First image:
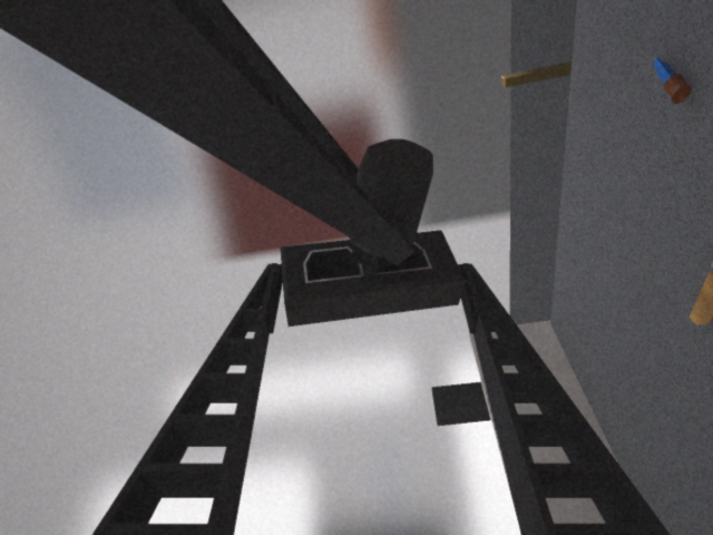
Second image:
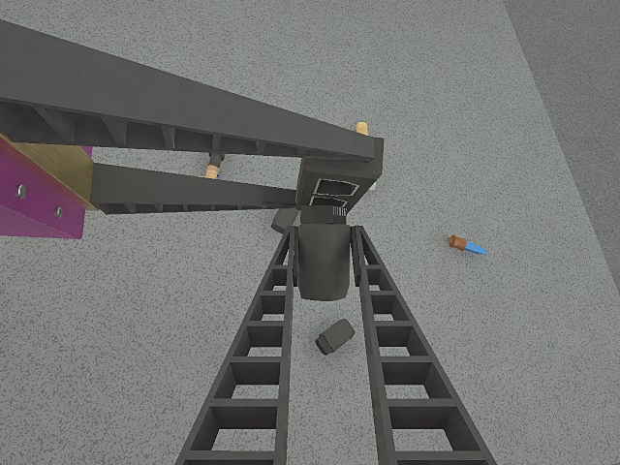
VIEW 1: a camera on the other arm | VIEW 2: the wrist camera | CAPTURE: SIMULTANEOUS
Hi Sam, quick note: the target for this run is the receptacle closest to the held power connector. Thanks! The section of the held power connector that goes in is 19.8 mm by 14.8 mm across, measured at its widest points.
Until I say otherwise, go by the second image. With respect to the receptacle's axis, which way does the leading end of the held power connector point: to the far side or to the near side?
Near side
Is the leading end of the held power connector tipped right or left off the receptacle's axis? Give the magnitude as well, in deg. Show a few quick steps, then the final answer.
Leading end at (325, 206)
30 mm back along its center line: (324, 271)
If it were straight, that would be at (320, 271)
The difference has a component of 4.0 px right
At about 2.19 px/mm, that's 4.0 / 2.19 = 1.8 mm
Its rear end leans asin(1.8 / 30) = 3° that way, so its leading end points left
Final answer: Left, 3°
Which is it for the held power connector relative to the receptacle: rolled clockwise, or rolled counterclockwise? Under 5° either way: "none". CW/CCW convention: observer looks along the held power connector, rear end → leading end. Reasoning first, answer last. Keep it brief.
Across its leading end, its midline runs from (312, 207) to (340, 206)
Matched to the receptacle, that would run from (309, 206) to (341, 207)
So it's rolled about 36° counterclockwise
Final answer: Counterclockwise
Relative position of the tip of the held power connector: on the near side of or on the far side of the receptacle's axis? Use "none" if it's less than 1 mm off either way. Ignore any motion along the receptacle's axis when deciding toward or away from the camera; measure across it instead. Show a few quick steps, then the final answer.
The second image: leading end at (325, 206), receptacle at (327, 203)
The first image: leading end at (378, 254), receptacle at (398, 256)
Let g be the gap along the axis, d the offset away from the second image's camera, and s the offset to the right in the second image
s ≈ -0.8 mm
In the second image it looks 1.6 mm out along the axis: 0.97 g + 0.25 d = 1.6
In the first image it looks -7.9 mm across the axis (right is positive): 0.91 d - 0.42 s = -7.9
Solving: g = 4.0 mm, d = -9.1 mm
Final answer: Near side
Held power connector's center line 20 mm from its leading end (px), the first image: (387, 210)
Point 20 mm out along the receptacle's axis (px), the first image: (403, 216)
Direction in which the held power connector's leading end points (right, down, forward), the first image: [-0.14, 0.76, 0.63]
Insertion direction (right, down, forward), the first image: [-0.01, 0.70, 0.71]
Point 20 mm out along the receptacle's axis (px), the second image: (324, 243)
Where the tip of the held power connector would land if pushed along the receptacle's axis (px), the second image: (326, 198)
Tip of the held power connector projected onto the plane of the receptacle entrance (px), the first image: (377, 261)
